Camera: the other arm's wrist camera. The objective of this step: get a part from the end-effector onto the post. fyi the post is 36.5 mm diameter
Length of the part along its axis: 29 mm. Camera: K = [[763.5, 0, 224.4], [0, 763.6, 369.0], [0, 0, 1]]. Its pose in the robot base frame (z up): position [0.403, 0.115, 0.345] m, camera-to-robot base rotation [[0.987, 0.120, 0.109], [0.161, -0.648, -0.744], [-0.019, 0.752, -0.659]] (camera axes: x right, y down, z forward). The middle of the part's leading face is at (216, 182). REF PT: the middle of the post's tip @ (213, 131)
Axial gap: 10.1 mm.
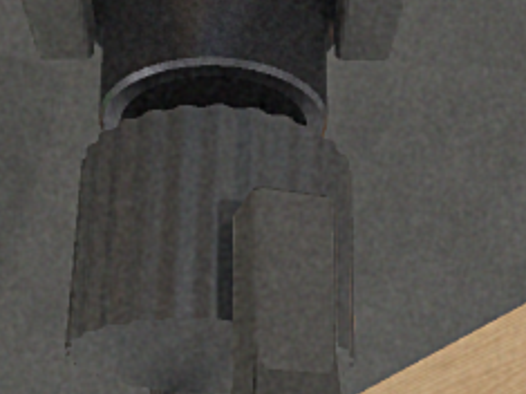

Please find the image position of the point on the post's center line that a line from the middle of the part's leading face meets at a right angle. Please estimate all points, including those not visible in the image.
(212, 189)
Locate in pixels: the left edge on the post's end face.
(104, 129)
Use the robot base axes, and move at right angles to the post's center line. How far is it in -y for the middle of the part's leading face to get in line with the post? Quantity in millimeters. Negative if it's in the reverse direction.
2.0
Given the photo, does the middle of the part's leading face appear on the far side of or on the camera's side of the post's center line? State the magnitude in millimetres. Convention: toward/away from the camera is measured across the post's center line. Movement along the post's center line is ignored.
Camera's side, 2.2 mm
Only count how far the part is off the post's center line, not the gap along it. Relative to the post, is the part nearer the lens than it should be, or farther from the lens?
Nearer
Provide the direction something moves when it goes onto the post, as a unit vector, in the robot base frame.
[-0.09, 0.47, -0.88]
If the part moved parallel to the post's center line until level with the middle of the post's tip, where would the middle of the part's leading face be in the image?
(217, 124)
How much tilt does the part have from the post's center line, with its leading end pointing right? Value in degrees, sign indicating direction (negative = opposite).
1
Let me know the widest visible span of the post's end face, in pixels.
220 px
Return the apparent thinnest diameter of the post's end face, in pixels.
115 px
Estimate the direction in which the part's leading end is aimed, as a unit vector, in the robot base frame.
[-0.06, 0.44, -0.89]
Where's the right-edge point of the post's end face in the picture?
(321, 132)
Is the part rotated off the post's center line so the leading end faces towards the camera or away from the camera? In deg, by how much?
Away, 2°
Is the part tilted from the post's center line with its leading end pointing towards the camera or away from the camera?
Away
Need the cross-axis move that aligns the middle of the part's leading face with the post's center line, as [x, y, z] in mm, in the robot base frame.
[-0.4, -2.0, -1.0]
